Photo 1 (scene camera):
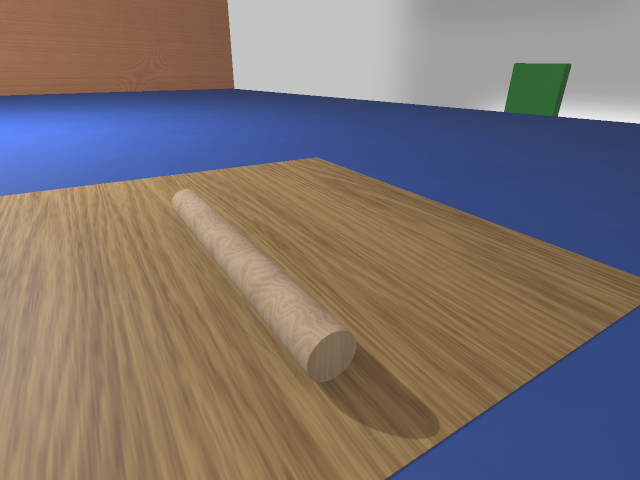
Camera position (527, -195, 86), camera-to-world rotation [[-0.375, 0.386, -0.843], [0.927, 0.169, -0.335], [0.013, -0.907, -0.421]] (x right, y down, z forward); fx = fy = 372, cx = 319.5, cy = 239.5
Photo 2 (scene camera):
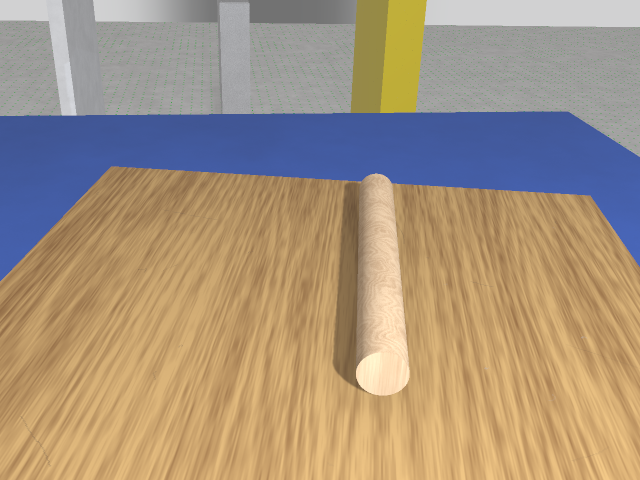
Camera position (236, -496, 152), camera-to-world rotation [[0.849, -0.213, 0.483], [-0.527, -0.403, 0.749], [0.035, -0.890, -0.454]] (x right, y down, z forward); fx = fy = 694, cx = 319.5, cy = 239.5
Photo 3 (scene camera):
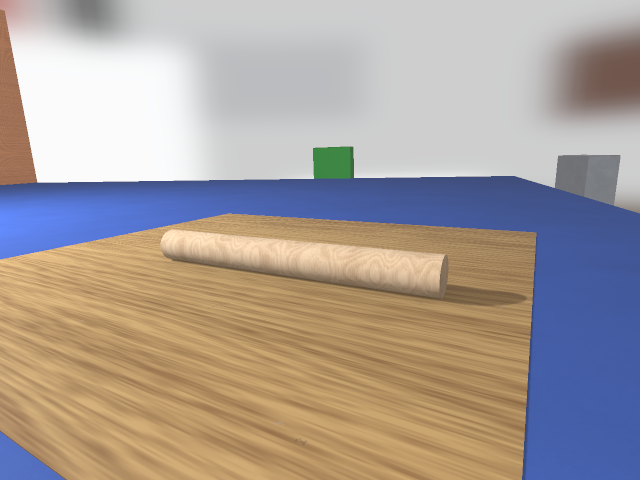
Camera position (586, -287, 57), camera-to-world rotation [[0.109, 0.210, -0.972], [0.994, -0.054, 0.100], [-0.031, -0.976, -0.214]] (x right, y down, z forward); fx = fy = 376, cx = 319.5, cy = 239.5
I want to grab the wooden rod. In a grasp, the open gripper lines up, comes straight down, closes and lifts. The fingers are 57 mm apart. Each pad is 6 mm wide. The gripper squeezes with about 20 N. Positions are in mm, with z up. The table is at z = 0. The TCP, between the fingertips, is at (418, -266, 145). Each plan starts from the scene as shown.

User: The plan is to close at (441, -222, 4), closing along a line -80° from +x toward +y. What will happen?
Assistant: It slips out as the fingers close.

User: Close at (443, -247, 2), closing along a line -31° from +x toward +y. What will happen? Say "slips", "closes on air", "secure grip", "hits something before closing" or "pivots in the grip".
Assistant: secure grip

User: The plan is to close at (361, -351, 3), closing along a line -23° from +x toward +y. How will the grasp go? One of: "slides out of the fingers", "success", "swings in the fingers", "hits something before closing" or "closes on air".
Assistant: success
